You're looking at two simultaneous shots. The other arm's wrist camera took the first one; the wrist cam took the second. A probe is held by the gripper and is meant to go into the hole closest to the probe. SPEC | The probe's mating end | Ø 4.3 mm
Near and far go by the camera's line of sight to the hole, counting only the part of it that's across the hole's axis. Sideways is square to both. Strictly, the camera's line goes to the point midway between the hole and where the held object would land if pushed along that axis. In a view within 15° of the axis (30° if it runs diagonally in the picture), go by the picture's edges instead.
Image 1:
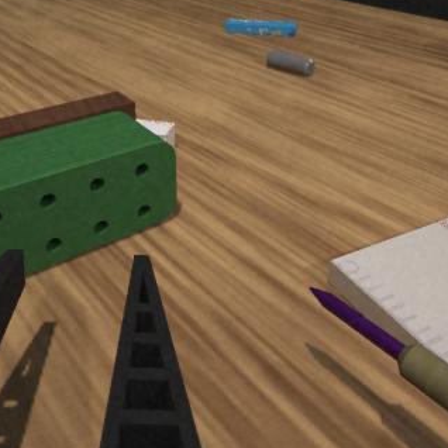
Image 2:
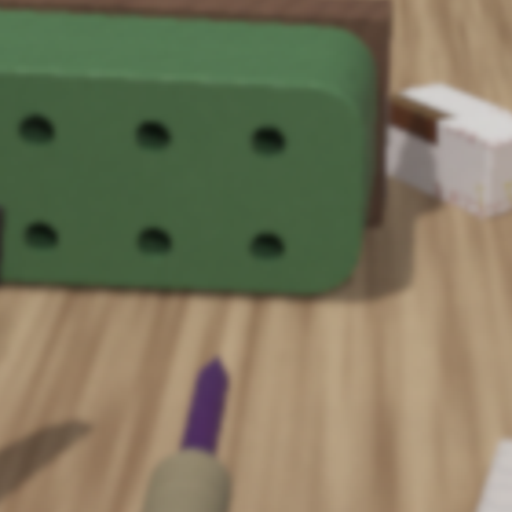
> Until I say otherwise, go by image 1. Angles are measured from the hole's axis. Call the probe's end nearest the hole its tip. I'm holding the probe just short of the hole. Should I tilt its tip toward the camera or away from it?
Away from the camera.
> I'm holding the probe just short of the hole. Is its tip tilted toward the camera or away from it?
Toward the camera.
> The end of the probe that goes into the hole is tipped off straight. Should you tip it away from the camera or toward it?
away
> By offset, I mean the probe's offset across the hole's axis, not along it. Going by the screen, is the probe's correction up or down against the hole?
The correction is down on the screen.
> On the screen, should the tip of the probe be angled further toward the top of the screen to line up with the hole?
Yes
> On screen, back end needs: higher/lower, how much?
Lower, 2°
